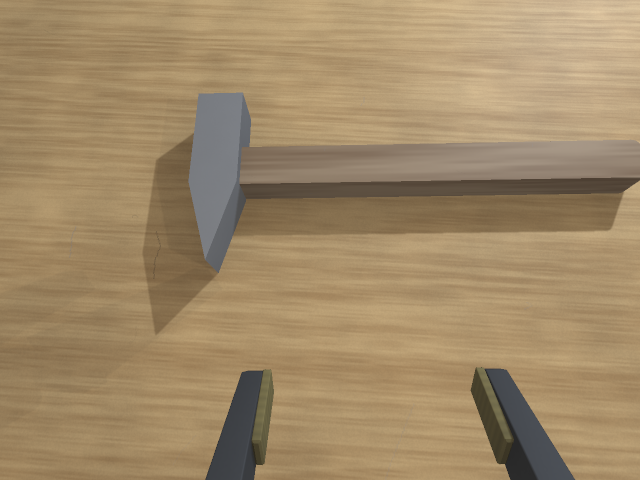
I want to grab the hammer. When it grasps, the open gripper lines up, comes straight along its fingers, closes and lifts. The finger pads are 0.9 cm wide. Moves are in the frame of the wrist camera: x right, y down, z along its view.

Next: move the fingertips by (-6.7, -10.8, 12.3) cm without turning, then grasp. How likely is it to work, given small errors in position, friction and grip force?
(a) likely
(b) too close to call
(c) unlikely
a

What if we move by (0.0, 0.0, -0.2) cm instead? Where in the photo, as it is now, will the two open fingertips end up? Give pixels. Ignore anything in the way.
(273, 382) and (476, 381)

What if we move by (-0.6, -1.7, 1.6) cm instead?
(259, 305) and (432, 303)

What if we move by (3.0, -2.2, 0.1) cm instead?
(387, 292) and (587, 289)

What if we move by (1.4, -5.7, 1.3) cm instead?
(328, 165) and (507, 161)

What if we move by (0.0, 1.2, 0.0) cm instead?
(273, 425) and (472, 423)
